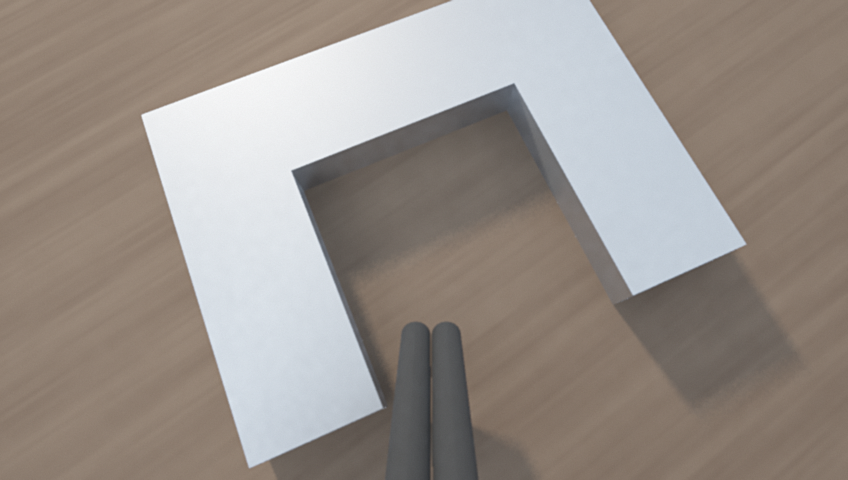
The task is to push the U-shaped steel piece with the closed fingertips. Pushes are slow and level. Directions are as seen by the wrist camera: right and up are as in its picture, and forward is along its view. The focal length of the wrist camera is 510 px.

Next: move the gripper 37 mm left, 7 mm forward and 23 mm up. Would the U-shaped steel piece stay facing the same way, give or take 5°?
No

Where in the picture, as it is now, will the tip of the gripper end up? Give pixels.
(265, 255)

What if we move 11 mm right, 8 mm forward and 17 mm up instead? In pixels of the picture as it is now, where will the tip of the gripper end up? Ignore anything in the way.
(481, 281)

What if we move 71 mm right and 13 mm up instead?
(767, 301)

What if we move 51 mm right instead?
(672, 365)
